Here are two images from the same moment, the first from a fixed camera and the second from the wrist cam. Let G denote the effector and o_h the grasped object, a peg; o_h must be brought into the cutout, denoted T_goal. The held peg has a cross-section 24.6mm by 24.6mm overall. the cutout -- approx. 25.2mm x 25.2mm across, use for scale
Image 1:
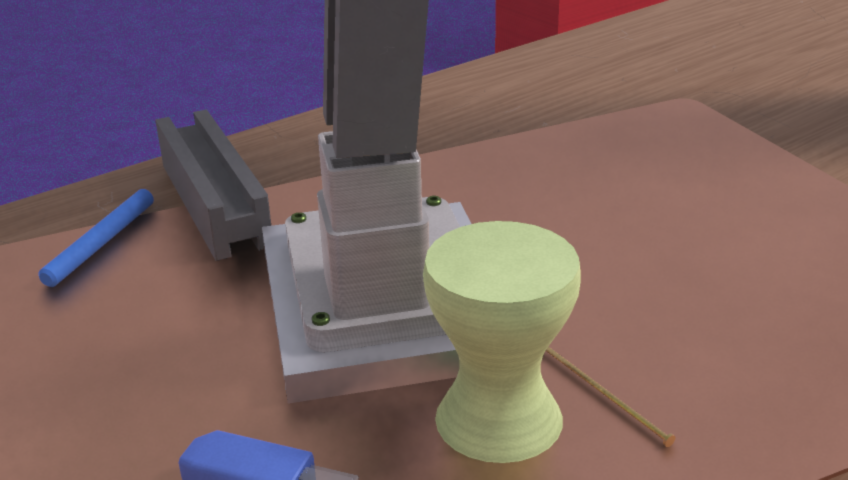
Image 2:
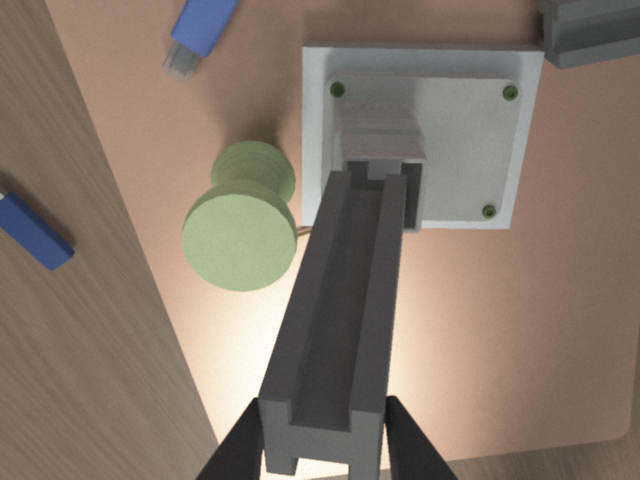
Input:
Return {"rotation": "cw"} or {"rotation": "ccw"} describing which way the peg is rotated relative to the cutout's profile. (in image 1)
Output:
{"rotation": "ccw"}

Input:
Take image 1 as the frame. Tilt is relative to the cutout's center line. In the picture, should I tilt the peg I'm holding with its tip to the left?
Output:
No

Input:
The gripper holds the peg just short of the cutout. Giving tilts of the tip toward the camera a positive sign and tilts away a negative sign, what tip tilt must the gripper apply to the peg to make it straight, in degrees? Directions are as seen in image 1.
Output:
+9°

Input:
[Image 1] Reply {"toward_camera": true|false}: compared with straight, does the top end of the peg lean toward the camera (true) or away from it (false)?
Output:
{"toward_camera": true}

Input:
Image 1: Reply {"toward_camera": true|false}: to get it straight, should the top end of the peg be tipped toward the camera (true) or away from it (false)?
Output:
{"toward_camera": false}

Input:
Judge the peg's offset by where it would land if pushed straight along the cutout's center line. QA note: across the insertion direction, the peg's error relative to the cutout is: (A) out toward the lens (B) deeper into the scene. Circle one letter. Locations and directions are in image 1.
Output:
A

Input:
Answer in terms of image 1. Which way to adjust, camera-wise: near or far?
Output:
Far.

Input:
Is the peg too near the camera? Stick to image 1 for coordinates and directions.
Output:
Yes
